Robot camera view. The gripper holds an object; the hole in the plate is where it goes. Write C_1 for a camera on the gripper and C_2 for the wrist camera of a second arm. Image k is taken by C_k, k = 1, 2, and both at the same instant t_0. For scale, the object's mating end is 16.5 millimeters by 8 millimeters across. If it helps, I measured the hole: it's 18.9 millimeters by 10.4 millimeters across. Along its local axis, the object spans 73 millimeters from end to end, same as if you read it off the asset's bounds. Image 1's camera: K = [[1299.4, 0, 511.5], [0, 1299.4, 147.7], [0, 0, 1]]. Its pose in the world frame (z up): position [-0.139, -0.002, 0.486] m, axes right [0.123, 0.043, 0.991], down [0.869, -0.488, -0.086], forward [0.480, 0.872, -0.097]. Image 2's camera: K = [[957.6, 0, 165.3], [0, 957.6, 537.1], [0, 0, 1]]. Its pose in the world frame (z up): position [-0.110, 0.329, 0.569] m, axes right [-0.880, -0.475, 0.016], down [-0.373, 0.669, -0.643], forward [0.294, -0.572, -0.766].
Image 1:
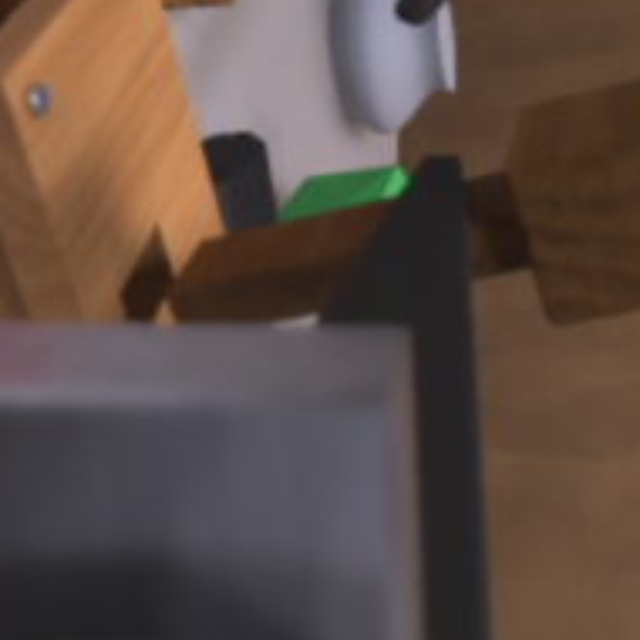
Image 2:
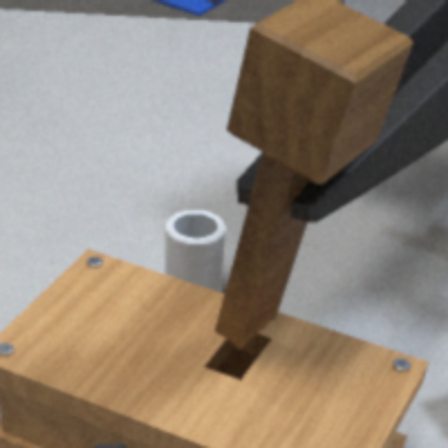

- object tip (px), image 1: [191, 290]
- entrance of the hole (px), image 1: [148, 285]
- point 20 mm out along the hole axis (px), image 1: [282, 275]
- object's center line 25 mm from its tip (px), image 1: [355, 253]
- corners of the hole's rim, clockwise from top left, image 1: [157, 220], [174, 277], [138, 354], [118, 294]
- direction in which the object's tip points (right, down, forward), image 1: [-0.96, 0.22, 0.18]
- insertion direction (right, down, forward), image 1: [-0.99, 0.09, 0.10]
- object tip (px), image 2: [245, 324]
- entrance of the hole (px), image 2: [238, 352]
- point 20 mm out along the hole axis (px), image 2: [244, 285]
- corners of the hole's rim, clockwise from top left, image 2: [236, 326], [272, 338], [241, 380], [203, 367]
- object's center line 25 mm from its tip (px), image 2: [270, 241]
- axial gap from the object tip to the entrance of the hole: 7 mm
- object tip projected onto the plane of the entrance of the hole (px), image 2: [243, 347]
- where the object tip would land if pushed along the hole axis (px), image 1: [143, 294]
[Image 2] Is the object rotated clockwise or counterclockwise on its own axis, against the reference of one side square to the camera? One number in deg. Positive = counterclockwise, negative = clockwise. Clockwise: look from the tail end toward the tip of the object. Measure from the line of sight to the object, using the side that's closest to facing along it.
-23
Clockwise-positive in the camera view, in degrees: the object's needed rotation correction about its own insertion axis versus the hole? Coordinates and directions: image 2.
-8°
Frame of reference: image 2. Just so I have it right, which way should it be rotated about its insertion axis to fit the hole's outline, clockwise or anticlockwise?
Anticlockwise
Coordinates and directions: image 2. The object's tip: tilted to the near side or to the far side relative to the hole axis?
far side
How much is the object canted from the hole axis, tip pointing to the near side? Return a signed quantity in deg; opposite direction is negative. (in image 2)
-3
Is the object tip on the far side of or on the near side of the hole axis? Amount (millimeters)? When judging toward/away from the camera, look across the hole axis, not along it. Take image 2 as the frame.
2 mm to the far side
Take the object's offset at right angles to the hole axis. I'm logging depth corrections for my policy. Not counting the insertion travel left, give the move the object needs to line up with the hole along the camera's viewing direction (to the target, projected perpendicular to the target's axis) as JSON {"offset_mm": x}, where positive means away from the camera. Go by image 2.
{"offset_mm": -2}
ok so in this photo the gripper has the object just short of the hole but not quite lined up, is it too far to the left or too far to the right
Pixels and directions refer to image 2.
too far to the right
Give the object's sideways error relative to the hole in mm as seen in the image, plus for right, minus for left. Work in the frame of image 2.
+1 mm
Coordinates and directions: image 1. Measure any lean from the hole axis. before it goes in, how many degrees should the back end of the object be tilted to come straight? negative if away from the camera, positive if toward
-5°
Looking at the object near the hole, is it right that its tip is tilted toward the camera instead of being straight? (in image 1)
No
